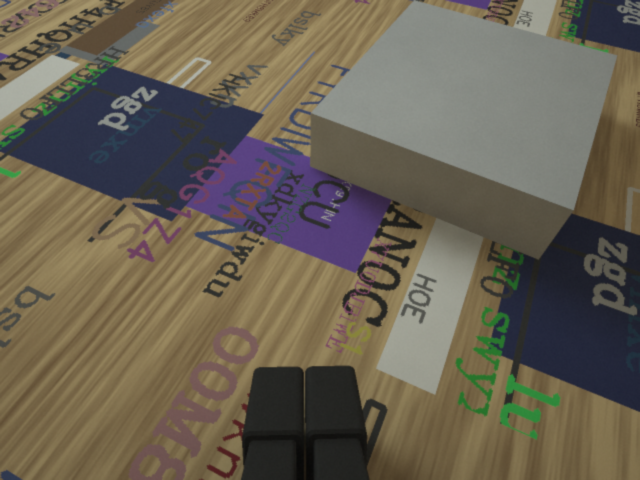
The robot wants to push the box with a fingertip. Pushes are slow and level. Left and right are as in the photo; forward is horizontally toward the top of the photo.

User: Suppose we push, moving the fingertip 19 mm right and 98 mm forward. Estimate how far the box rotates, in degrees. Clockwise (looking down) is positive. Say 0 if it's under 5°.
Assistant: 30
